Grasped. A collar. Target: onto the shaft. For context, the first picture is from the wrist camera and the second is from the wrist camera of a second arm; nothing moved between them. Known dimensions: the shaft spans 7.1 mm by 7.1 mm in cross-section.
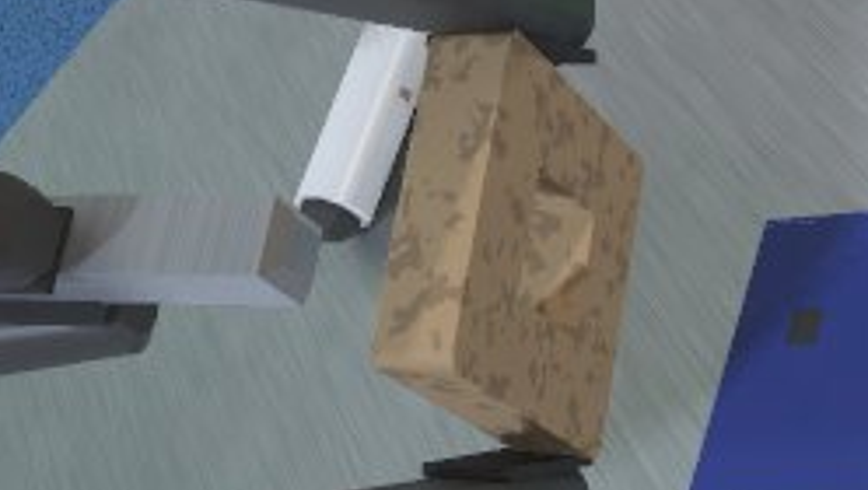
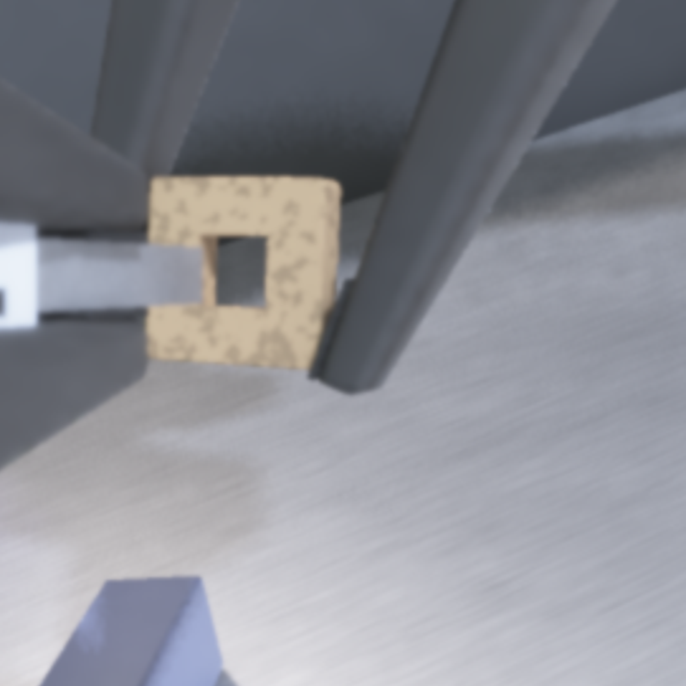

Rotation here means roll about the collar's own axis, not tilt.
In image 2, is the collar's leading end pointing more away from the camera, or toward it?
toward
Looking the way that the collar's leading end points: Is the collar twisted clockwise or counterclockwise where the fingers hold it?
clockwise
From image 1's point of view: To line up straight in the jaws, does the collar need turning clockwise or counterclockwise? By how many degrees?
counterclockwise, 20°
